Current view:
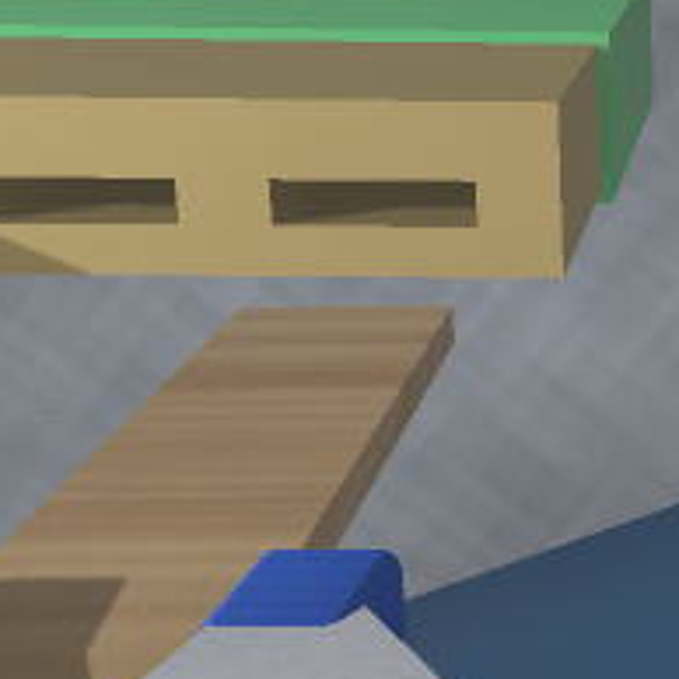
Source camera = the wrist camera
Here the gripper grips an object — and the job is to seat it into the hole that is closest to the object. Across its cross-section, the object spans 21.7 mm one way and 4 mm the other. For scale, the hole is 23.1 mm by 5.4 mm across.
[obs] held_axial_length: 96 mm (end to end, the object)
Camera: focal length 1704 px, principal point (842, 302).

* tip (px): (349, 324)
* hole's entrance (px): (373, 203)
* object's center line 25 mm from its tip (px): (281, 410)
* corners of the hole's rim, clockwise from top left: (268, 179), (475, 181), (477, 227), (272, 225)
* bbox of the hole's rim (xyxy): [268, 179, 477, 227]
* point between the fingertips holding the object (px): (100, 671)
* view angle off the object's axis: 23°
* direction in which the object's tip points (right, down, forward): [-0.03, -0.30, 0.95]
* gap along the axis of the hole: 18 mm
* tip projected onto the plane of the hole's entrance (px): (387, 275)
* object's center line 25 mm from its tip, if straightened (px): (281, 410)

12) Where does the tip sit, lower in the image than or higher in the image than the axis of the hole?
lower

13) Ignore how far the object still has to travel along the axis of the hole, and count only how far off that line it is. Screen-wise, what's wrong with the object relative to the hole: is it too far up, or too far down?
It's too far down on the screen.

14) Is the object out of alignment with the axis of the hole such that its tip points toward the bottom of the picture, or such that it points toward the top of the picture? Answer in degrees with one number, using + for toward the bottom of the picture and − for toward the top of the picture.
0

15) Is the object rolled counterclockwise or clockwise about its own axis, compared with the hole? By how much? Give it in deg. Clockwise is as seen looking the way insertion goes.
counterclockwise, 1°
